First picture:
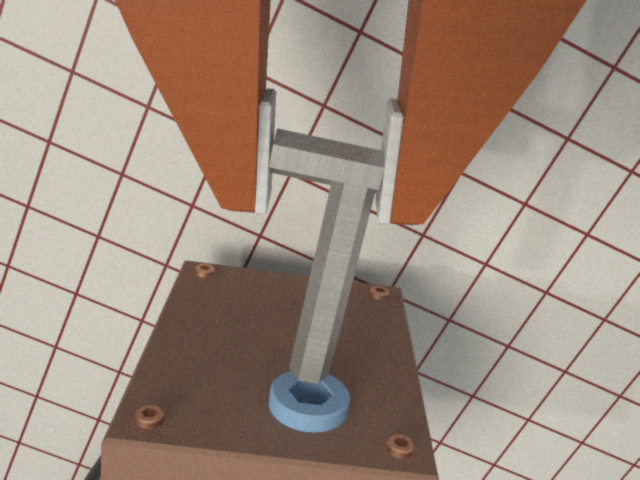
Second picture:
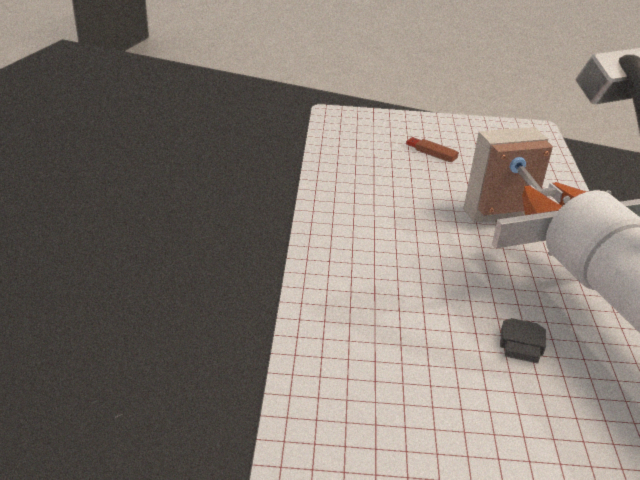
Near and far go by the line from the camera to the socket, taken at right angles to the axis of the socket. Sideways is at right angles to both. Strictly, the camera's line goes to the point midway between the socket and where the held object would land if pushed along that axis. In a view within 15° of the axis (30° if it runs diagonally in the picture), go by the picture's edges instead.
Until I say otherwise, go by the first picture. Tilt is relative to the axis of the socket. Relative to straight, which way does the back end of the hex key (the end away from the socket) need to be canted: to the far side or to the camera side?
Camera side
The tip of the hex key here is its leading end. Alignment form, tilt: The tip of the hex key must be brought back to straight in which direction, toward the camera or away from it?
The tip must be brought back 1.6° away from the camera.
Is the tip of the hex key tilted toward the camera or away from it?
toward
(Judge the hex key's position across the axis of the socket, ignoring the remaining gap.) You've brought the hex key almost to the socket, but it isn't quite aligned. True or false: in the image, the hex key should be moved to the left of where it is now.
False
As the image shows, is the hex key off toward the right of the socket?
No
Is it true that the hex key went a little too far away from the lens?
Yes
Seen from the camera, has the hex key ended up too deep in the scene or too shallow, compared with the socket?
Too deep
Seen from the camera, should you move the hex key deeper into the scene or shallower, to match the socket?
Shallower
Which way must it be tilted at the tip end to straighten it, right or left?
right
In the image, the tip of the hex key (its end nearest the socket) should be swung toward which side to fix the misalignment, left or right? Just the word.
right
